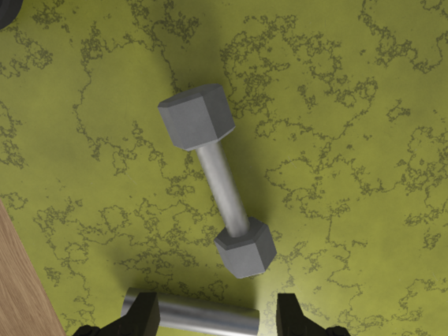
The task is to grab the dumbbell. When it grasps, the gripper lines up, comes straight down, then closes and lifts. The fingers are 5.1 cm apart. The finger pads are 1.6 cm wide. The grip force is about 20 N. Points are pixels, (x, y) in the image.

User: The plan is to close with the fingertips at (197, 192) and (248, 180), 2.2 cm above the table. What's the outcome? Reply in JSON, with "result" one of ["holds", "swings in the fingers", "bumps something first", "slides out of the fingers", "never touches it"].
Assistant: {"result": "holds"}
